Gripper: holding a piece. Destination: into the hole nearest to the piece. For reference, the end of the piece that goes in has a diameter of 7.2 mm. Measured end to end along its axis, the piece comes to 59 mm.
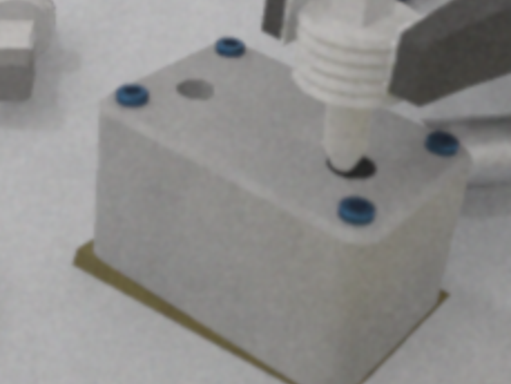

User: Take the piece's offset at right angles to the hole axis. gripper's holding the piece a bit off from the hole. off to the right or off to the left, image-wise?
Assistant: to the left

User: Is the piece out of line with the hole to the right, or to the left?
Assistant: left

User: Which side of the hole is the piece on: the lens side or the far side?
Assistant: the lens side

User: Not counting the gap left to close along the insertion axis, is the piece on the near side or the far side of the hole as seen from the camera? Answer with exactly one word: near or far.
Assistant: near

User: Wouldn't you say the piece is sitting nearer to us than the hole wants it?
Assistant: Yes

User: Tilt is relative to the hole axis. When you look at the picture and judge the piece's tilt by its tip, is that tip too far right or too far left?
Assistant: The tip is too far right.

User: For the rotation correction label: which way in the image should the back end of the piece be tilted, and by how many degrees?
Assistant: Right, 2.3°

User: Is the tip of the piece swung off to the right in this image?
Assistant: Yes.
